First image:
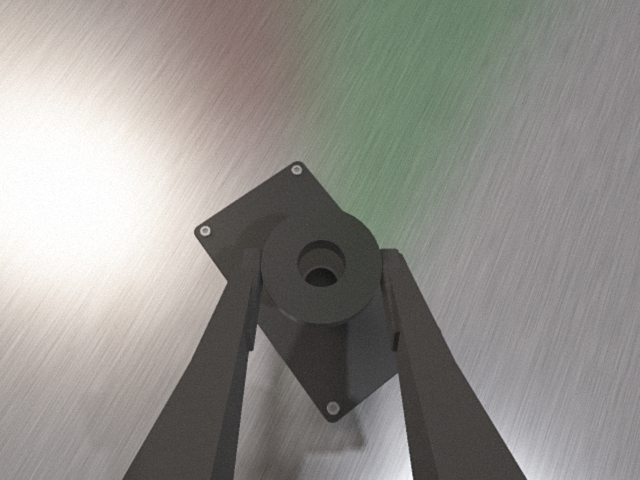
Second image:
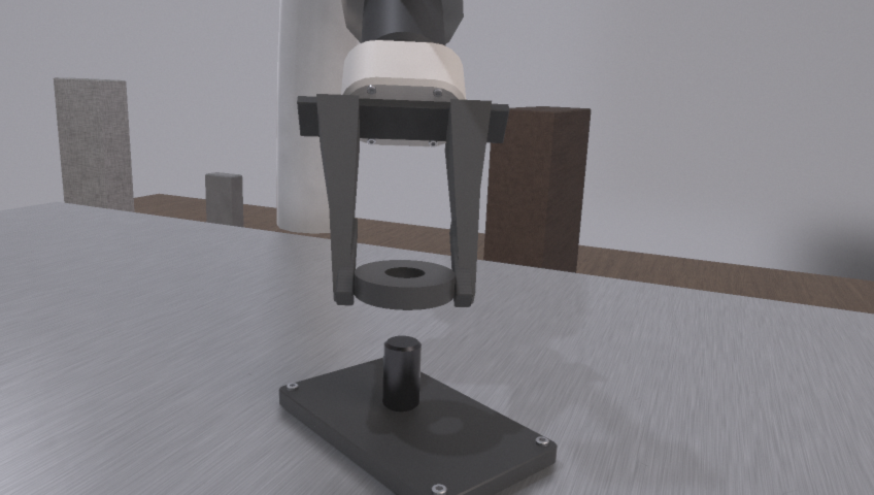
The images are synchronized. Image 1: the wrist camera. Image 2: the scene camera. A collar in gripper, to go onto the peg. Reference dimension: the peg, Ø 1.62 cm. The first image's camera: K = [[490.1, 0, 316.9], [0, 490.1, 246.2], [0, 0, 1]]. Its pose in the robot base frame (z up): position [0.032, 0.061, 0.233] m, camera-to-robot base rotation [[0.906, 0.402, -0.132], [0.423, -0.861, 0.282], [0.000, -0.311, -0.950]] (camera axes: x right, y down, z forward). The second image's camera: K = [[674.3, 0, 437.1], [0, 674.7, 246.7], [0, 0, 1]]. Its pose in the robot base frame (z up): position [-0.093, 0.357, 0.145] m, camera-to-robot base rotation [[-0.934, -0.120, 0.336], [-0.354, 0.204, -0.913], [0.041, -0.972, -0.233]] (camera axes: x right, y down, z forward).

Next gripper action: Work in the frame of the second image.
It's lined up and straight, so push it straight on.
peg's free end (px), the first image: (321, 283)
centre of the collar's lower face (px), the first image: (321, 270)
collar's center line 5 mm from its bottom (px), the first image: (321, 266)
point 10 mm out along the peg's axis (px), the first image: (321, 277)
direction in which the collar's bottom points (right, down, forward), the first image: [0.00, 0.31, 0.95]
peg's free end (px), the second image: (402, 341)
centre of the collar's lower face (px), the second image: (404, 294)
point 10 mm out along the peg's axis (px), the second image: (403, 319)
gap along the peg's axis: 21 mm
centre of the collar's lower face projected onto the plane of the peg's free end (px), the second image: (402, 341)
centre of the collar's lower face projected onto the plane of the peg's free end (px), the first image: (320, 284)
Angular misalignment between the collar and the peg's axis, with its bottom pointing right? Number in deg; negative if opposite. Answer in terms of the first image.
0.0
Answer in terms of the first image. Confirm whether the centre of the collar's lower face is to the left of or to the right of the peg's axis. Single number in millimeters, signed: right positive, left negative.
0
